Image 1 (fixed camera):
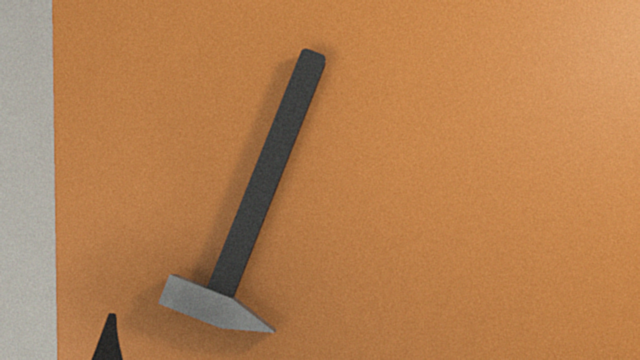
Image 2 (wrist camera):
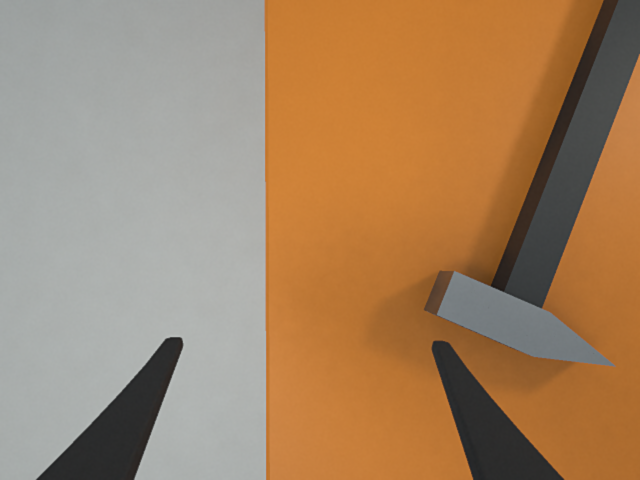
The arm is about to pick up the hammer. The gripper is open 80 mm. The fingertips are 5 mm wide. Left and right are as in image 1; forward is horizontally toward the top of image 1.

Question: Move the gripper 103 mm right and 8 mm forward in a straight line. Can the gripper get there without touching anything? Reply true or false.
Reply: true
